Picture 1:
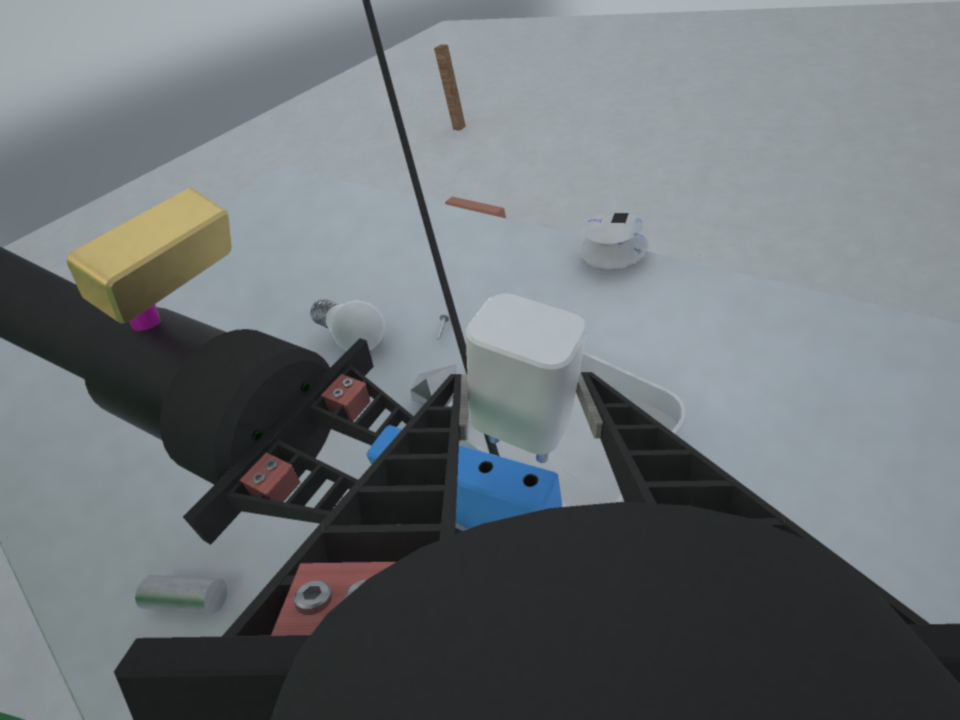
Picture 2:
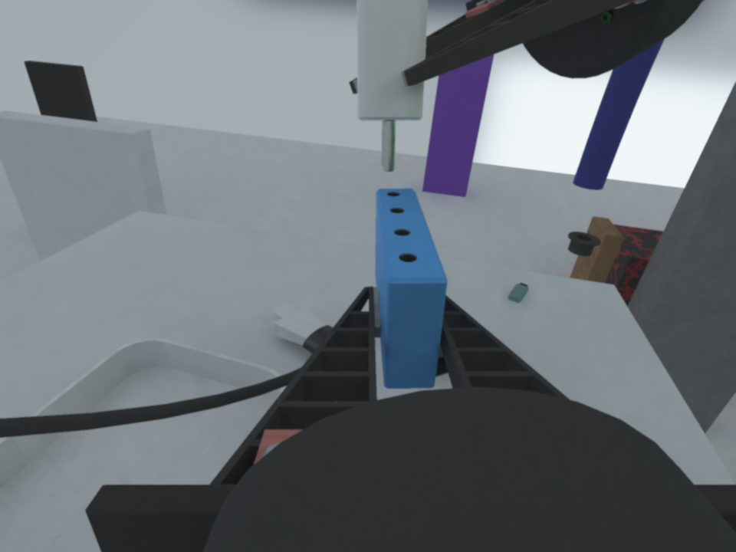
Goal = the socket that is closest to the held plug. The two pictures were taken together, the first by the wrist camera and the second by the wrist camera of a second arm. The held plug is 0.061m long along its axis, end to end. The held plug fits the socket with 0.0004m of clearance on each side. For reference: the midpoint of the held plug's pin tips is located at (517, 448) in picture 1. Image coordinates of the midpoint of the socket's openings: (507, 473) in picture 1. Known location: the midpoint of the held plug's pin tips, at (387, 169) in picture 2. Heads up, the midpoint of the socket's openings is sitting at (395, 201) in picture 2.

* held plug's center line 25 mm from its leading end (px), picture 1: (521, 405)
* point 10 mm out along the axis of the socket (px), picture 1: (503, 457)
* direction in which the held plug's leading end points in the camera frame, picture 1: [0.01, 0.69, 0.72]
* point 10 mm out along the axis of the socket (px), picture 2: (396, 178)
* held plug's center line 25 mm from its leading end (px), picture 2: (388, 104)
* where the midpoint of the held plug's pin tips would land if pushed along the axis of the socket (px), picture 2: (386, 197)
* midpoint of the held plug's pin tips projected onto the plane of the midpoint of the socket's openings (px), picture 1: (522, 470)
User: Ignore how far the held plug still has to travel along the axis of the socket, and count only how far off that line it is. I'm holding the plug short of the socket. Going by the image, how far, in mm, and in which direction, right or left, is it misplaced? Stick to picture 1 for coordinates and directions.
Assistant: 6 mm, right
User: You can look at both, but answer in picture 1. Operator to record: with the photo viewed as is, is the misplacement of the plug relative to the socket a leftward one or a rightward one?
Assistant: Rightward
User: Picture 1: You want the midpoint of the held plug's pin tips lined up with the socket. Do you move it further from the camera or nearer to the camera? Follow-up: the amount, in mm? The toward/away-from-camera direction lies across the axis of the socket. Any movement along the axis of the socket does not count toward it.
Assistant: 0 mm
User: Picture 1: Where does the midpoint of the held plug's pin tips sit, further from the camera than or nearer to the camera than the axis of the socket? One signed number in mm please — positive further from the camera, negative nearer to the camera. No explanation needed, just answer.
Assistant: 0
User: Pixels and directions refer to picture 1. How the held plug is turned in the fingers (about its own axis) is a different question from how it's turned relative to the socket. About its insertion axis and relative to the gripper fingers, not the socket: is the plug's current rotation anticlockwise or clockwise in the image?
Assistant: clockwise
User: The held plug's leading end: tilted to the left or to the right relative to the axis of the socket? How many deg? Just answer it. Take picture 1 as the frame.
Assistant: 9 deg left
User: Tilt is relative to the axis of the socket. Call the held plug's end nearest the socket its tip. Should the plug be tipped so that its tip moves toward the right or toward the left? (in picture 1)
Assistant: Its tip should move toward the right.
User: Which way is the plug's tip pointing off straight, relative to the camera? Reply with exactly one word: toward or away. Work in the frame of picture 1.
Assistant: away
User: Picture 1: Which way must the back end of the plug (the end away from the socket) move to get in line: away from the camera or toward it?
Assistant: Away from the camera
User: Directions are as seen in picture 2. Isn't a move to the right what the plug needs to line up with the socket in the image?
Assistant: Yes
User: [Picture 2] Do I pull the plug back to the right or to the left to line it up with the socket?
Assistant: right
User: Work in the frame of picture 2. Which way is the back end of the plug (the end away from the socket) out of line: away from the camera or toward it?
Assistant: Away from the camera
